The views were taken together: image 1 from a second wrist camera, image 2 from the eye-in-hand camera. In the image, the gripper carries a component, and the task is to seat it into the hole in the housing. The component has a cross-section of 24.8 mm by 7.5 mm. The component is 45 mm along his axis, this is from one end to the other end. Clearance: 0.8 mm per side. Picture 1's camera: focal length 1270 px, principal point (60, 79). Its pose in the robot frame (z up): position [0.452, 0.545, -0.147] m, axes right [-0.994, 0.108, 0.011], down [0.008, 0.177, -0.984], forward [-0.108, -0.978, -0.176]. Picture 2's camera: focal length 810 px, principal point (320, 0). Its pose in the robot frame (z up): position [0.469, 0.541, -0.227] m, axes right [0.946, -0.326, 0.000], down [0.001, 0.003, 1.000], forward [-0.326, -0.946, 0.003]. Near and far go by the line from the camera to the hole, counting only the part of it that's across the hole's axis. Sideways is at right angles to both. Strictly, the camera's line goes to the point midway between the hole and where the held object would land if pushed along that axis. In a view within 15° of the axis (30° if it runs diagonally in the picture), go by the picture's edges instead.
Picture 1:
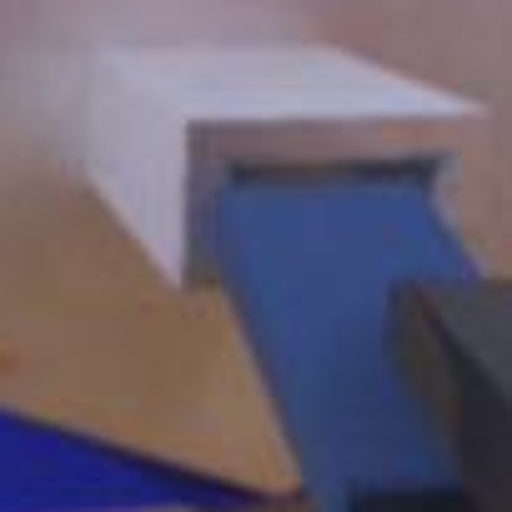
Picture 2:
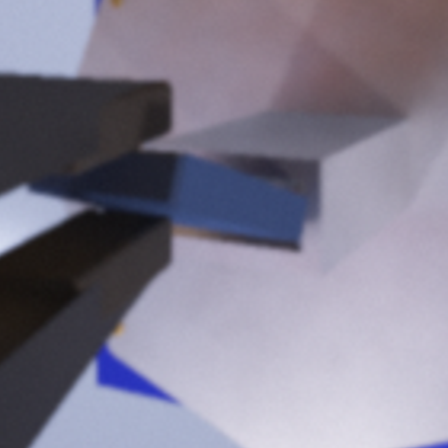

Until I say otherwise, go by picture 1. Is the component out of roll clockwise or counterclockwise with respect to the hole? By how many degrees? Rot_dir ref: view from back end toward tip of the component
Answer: 0°
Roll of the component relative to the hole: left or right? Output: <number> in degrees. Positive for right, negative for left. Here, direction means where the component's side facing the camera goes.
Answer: 0
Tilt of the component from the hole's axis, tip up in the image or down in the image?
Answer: up
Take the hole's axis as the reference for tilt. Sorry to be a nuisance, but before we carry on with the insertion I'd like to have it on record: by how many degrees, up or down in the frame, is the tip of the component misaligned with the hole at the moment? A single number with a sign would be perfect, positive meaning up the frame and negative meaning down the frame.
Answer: +21°
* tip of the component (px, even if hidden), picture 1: (308, 204)
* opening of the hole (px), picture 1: (338, 201)
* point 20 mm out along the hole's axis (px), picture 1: (414, 252)
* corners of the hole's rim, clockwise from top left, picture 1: (233, 167), (443, 160), (439, 232), (230, 242)
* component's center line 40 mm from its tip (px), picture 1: (448, 466)
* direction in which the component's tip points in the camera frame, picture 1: [-0.15, -0.51, 0.84]
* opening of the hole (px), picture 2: (228, 208)
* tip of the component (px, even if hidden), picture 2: (244, 212)
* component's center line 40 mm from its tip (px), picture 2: (120, 177)
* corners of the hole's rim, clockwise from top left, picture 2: (168, 177), (291, 190), (291, 241), (168, 224)
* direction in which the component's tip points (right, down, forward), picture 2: [0.36, 0.35, 0.87]
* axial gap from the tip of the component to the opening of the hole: 0.001 m
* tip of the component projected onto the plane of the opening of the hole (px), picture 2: (248, 211)
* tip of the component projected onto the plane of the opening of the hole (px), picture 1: (304, 201)
